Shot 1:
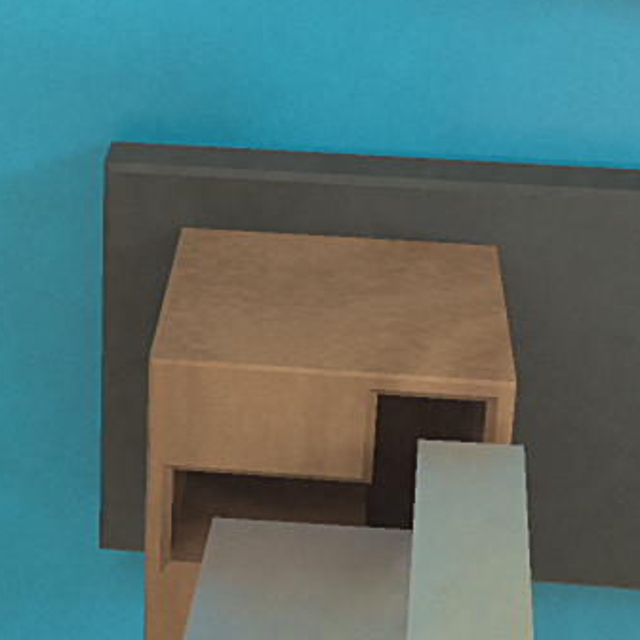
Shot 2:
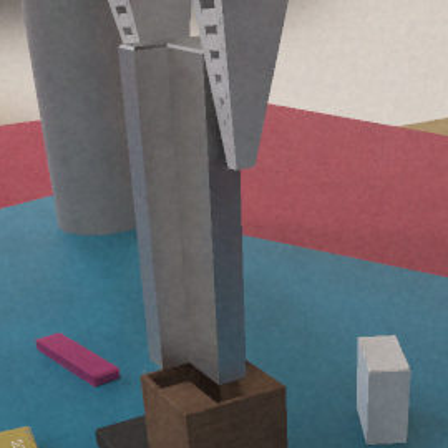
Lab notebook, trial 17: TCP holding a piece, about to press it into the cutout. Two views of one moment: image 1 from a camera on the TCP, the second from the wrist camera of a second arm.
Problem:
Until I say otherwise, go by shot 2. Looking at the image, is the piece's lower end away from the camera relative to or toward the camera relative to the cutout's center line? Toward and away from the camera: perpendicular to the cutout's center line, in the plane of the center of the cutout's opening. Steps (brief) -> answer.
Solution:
Shot 2: tip at (210, 366), cutout at (211, 379)
Shot 1: tip at (363, 567), cutout at (321, 531)
Let g be the gap along the axis, d the offset away from shot 2's camera, and s the offset to the right in shot 2
s ≈ 0.0 mm
In shot 2 it looks 4.6 mm out along the axis: 0.91 g + 0.42 d = 4.6
In shot 1 it looks 4.3 mm across the axis (right is positive): 0.9 d - 0.43 s = 4.3
Solving: g = 2.8 mm, d = 4.8 mm
So: Away
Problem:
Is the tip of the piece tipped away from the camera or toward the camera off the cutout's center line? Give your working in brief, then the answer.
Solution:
Tip at (210, 366)
50 mm back along its center line: (201, 215)
If it were straight, that would be at (197, 214)
The difference has a component of 1.7 px toward the camera
At about 0.85 px/mm, that's 1.7 / 0.85 = 2.0 mm
Its tail end leans asin(2.0 / 50) = 2° that way, so its tip points away from the camera
So: Away
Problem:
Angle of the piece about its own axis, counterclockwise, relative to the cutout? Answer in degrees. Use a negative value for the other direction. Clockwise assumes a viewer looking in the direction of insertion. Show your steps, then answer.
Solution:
Across its tip, its midline runs from (172, 377) to (246, 355)
Matched to the cutout, that would run from (171, 376) to (247, 355)
So it's rolled about 2° counterclockwise
So: 2
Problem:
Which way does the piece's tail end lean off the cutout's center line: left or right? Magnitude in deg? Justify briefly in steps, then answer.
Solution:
Tip at (210, 366)
50 mm back along its center line: (201, 215)
If it were straight, that would be at (197, 214)
The difference has a component of 3.4 px right
At about 3.32 px/mm, that's 3.4 / 3.32 = 1.0 mm
Its tail end leans asin(1.0 / 50) = 1° that way, so its tip points left
So: Right, 1°
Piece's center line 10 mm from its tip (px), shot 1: (358, 622)
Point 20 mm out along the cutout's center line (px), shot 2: (206, 322)
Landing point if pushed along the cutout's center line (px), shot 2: (210, 373)
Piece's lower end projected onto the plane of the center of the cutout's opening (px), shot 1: (363, 552)
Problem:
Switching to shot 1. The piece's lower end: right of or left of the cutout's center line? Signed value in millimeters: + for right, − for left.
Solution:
4.3
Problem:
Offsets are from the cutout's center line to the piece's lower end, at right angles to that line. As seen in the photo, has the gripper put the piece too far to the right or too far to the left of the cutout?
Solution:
It has put it too far to the right.
